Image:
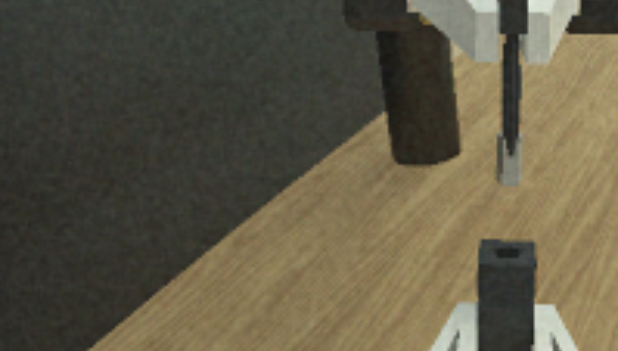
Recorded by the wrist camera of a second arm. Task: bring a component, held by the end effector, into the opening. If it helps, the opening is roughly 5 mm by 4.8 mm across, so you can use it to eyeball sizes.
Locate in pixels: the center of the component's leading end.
[509, 182]

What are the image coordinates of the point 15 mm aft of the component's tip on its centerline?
[510, 93]

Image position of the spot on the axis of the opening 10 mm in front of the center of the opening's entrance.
[508, 196]

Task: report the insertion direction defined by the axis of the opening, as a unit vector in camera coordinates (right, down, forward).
[-0.03, 0.93, 0.37]

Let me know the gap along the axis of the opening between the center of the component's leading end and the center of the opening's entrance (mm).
11.4

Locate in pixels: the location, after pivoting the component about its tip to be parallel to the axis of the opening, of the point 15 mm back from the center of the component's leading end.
[511, 93]

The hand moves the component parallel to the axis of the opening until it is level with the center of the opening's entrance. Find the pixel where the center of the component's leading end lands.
[507, 245]

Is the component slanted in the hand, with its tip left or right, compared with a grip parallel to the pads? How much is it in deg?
1 degree right

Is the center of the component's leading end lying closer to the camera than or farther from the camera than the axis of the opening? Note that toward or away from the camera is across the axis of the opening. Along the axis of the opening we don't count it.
Farther

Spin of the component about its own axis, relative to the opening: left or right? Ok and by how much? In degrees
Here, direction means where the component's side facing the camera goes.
Unclear from this view: somewhere between 15 degrees left and 41 degrees right. A closer look or another angle would help.
